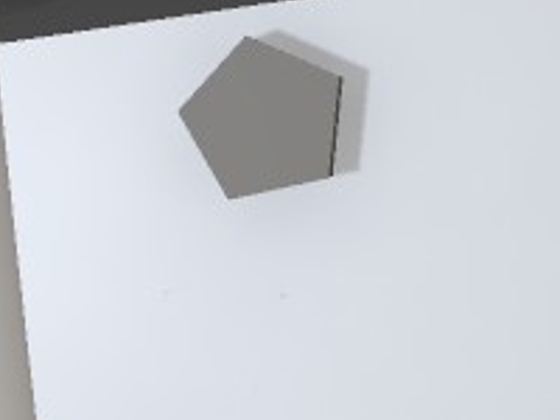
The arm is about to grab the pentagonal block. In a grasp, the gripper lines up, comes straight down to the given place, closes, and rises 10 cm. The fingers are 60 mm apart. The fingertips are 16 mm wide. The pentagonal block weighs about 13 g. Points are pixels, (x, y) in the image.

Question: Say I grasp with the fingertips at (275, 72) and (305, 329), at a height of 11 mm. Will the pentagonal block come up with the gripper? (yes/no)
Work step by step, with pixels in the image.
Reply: Way in: a finger hits the pentagonal block at (287, 53).
Answer: no
